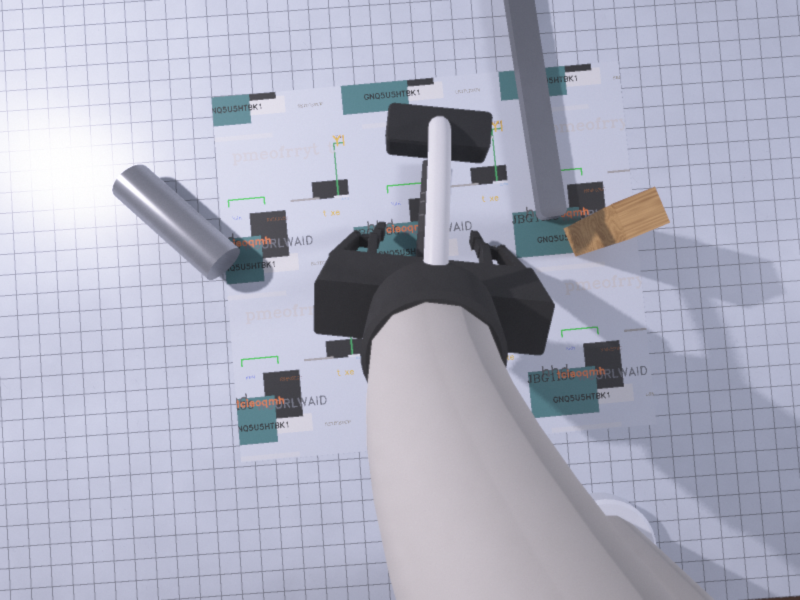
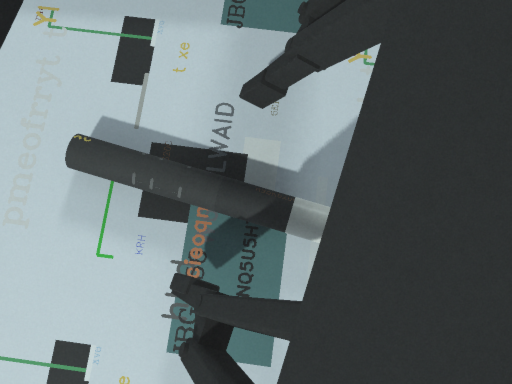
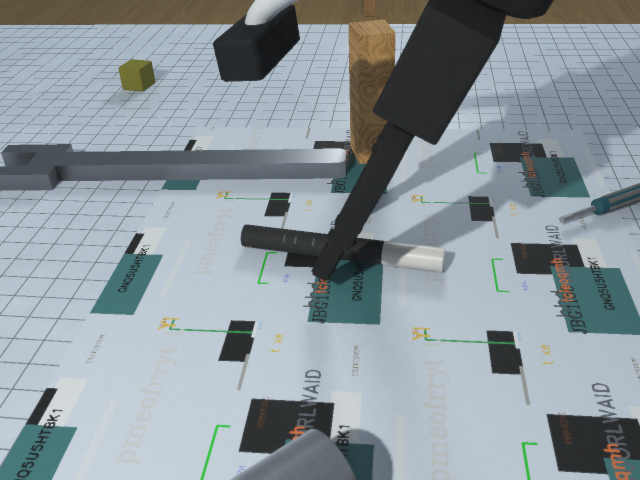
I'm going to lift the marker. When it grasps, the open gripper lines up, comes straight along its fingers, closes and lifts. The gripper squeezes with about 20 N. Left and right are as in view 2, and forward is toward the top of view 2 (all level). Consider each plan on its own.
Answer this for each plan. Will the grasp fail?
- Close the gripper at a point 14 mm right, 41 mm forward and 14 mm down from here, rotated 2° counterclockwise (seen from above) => Yes
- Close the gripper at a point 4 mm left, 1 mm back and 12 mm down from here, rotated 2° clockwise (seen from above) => No
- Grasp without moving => Yes
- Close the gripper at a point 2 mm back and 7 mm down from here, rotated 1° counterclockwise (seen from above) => No
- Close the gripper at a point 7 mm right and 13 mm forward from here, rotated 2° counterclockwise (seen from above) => Yes
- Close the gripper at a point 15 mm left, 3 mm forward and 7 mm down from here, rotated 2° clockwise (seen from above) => No
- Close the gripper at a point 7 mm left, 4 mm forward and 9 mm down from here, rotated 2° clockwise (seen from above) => No
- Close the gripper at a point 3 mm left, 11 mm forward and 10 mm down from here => No
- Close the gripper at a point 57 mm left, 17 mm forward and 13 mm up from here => Yes
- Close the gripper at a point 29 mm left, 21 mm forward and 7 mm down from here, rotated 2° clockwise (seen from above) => No
